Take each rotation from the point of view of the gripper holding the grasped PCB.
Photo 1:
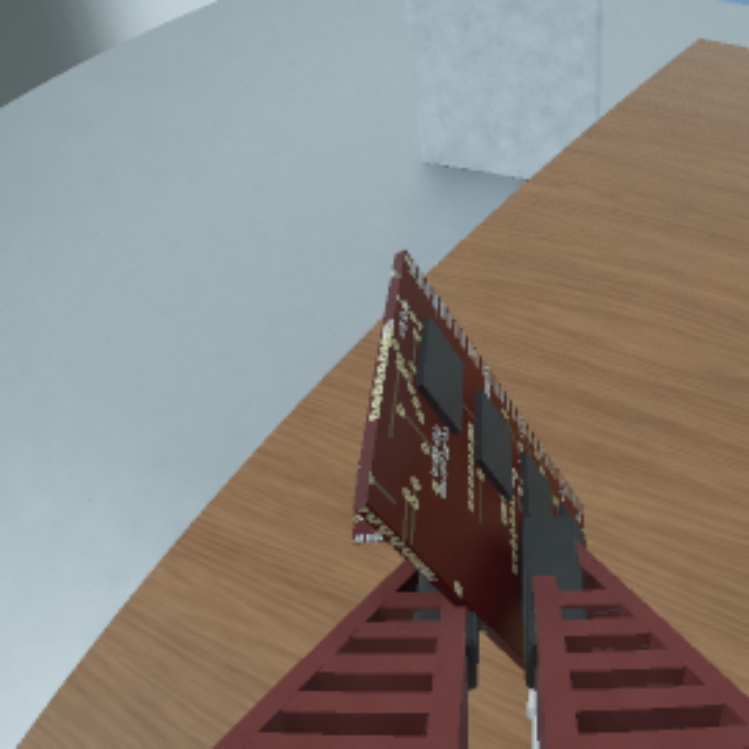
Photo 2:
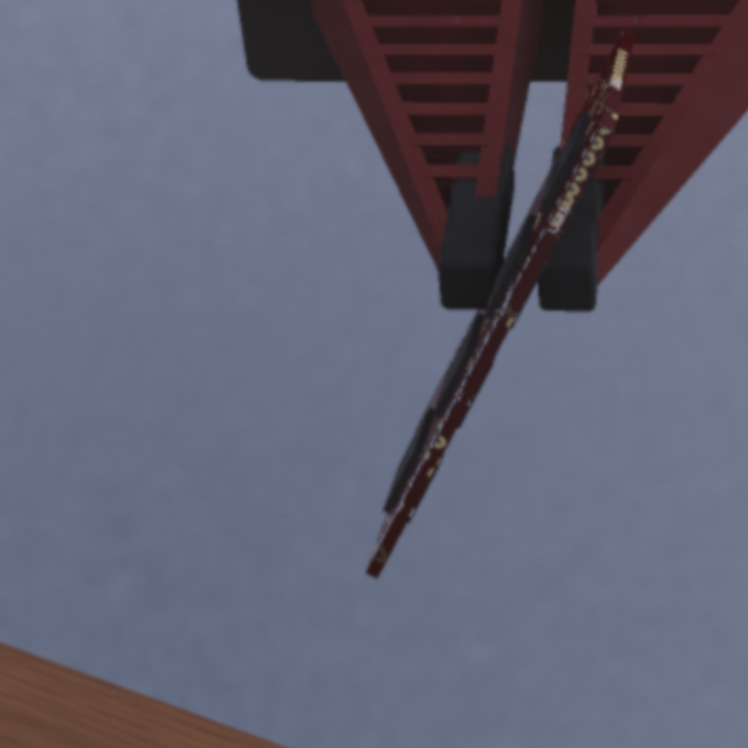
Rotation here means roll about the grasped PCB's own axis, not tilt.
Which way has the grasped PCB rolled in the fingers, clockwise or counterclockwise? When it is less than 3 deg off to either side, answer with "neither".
Counterclockwise
